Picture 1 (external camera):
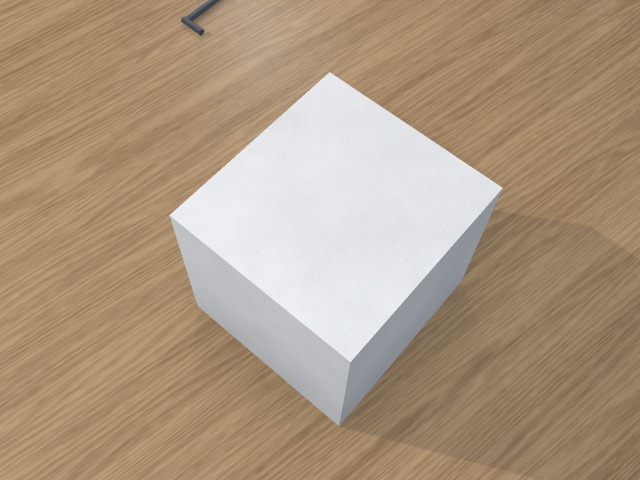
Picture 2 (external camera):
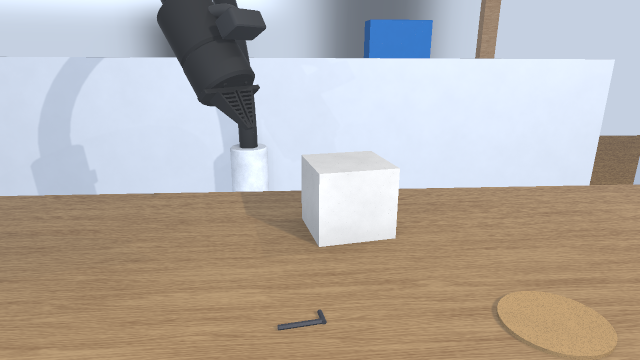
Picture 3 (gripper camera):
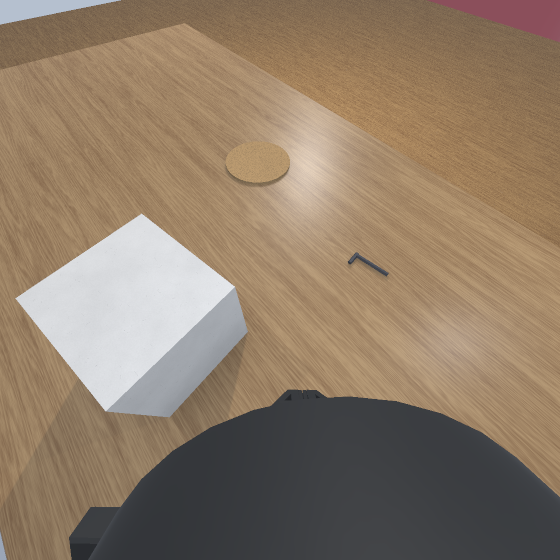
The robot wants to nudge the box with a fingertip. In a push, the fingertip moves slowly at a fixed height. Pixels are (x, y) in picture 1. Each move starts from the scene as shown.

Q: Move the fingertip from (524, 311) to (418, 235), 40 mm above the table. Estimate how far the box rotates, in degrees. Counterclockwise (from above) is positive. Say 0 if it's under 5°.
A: 17

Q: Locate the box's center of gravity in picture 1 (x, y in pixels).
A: (334, 253)

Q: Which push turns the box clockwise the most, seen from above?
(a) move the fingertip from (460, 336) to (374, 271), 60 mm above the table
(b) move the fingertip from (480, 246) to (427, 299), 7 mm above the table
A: (b)
